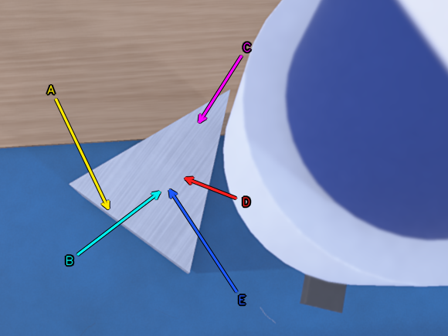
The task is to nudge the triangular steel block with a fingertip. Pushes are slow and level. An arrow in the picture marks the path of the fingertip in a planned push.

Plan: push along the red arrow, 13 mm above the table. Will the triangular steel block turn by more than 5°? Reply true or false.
true
